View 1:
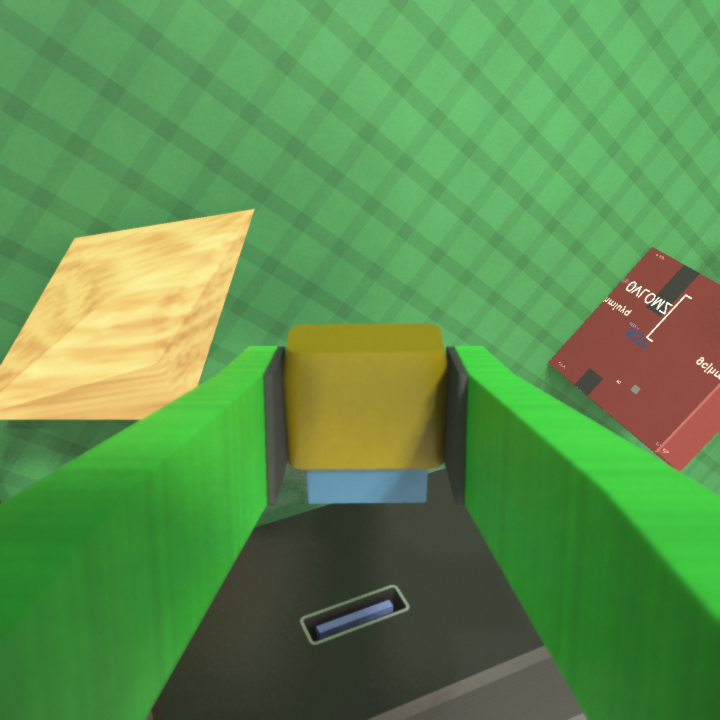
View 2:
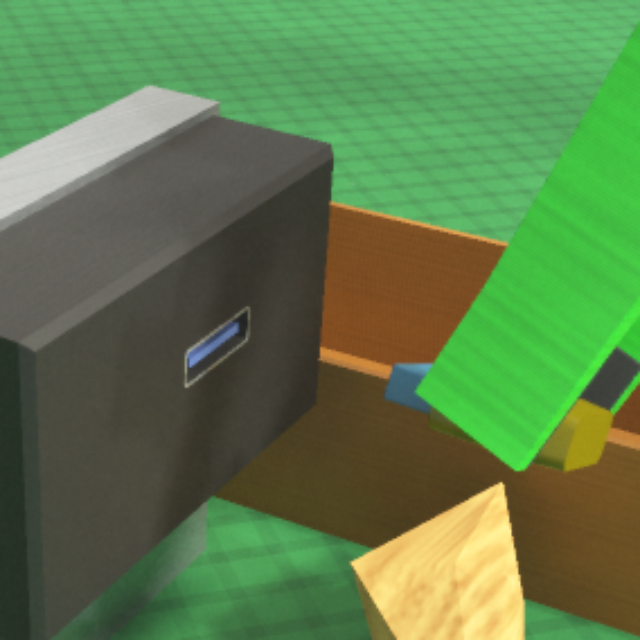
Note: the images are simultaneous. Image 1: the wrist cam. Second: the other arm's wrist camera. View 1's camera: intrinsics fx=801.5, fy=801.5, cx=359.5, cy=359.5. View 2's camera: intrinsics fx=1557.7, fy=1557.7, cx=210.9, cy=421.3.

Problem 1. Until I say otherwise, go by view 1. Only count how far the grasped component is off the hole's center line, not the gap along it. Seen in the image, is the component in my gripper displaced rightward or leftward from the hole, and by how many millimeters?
Rightward, 2.6 mm
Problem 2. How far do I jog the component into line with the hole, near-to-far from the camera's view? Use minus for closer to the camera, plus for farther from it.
+5.2 mm
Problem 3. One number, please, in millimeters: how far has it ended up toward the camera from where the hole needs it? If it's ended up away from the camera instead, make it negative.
+5.2 mm
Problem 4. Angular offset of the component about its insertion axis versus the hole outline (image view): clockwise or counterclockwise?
clockwise
